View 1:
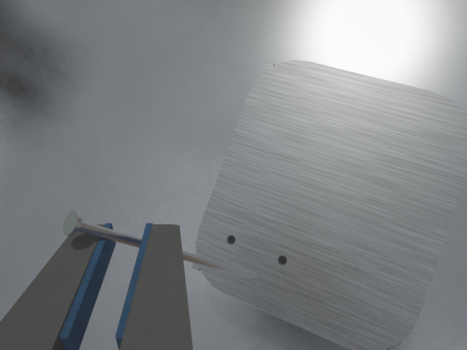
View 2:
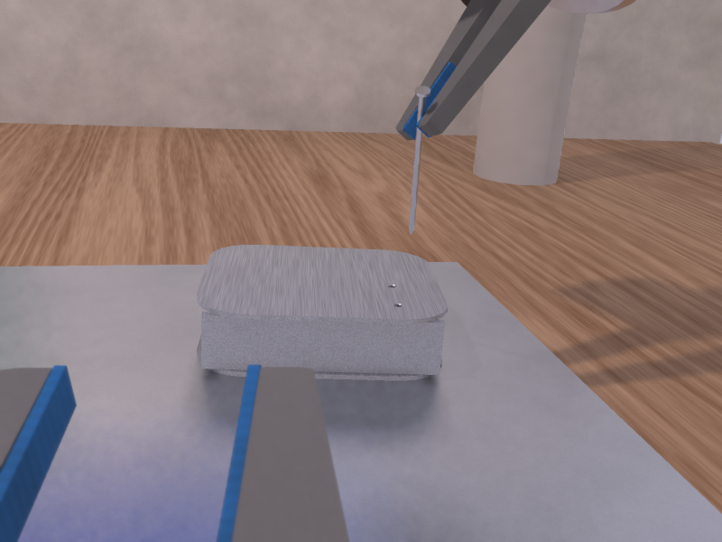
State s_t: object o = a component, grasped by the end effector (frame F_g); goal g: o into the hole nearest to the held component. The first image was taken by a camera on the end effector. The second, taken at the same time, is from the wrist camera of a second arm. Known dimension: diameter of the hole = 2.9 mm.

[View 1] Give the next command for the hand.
Swing the component's tail end 24 degrees right and 14 degrees down in the image, pivoting on its tip. Move the component 4 mm right and 4 mm up in the image. Then guide it straight in.
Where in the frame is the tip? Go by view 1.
(257, 276)
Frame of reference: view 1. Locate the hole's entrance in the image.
(282, 260)
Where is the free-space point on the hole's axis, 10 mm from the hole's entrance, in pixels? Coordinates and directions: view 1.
(277, 261)
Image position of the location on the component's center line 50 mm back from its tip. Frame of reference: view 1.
(121, 237)
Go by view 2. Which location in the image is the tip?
(411, 234)
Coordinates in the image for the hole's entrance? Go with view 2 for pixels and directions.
(392, 286)
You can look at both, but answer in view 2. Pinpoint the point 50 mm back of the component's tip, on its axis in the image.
(420, 122)
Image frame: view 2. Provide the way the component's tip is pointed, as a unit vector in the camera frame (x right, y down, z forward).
[-0.01, 0.69, 0.73]
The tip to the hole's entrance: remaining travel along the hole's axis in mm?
21 mm
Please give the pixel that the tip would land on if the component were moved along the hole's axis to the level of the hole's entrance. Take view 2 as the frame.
(406, 289)
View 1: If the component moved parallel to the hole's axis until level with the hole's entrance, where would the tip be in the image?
(269, 271)
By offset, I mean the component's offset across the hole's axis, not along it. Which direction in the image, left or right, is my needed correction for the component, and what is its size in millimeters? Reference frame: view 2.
Left, 5 mm
